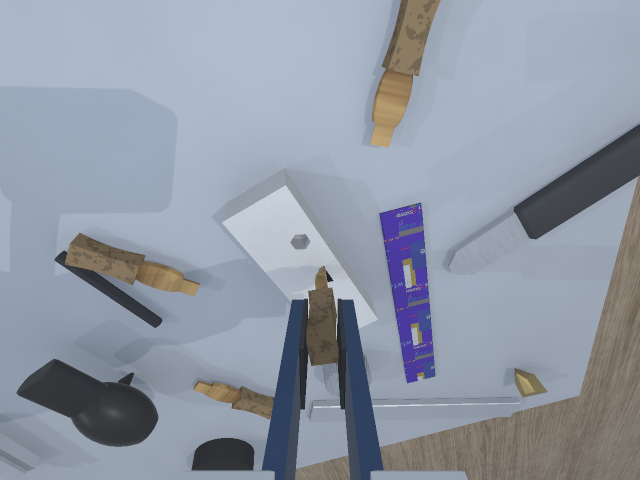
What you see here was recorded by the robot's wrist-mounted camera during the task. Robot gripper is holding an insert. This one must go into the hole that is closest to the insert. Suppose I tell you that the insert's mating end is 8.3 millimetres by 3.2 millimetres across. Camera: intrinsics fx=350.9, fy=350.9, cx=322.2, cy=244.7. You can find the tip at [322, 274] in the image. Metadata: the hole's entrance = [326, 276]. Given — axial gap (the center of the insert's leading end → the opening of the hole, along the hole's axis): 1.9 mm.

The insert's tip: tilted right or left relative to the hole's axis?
Right
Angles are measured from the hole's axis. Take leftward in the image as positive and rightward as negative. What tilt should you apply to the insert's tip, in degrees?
4°
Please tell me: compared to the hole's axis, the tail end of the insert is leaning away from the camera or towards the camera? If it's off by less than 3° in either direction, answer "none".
Towards
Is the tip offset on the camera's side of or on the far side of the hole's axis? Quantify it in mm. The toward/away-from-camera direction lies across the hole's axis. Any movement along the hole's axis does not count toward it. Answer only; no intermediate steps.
3.3 mm to the camera's side
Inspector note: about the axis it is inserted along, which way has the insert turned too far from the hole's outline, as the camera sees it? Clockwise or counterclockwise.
clockwise
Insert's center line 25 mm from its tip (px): [322, 299]
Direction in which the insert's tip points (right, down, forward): [0.00, -0.32, 0.95]
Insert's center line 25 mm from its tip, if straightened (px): [329, 312]
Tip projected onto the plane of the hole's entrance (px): [322, 271]
